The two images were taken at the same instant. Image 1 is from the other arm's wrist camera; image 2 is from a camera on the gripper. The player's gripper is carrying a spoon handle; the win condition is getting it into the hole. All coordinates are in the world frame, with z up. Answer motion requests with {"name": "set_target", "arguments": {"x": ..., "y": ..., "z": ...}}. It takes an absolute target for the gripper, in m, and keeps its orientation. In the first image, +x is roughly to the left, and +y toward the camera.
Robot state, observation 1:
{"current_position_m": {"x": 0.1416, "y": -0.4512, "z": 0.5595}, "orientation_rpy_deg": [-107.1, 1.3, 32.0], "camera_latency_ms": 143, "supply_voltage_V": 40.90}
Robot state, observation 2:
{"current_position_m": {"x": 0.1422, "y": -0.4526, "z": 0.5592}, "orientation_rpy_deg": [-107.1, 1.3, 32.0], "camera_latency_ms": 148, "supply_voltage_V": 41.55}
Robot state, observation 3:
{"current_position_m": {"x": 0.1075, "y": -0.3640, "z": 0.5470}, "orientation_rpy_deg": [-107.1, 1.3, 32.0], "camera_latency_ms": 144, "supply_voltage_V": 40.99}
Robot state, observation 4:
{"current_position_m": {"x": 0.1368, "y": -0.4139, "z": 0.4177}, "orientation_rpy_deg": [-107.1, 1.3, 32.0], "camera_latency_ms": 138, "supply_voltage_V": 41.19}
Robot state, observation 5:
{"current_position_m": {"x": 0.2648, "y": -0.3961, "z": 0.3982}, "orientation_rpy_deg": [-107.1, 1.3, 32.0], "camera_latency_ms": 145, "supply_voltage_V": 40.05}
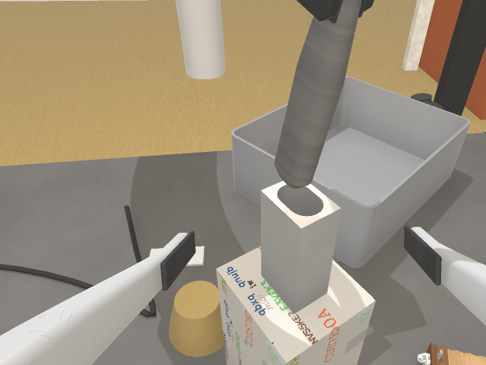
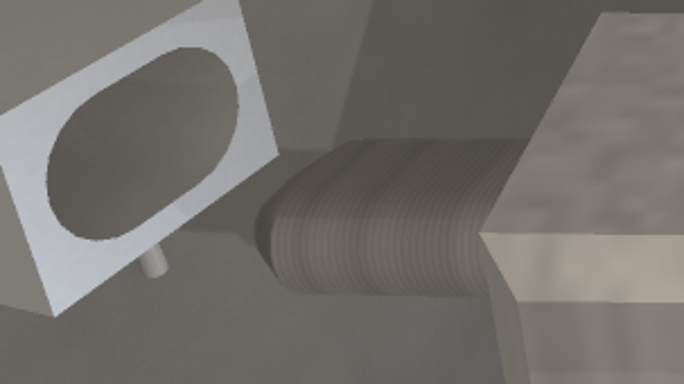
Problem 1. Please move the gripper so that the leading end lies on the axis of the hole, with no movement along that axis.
{"name": "set_target", "arguments": {"x": 0.2603, "y": -0.4003, "z": 0.3982}}

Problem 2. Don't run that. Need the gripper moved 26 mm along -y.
{"name": "set_target", "arguments": {"x": 0.2648, "y": -0.4221, "z": 0.3982}}

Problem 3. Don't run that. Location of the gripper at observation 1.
{"x": 0.1416, "y": -0.4512, "z": 0.5595}
